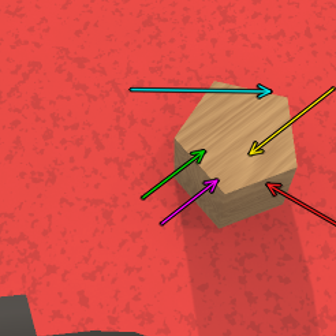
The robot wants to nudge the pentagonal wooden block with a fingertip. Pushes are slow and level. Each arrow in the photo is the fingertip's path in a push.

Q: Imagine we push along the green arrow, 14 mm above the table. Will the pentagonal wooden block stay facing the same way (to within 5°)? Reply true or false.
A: false
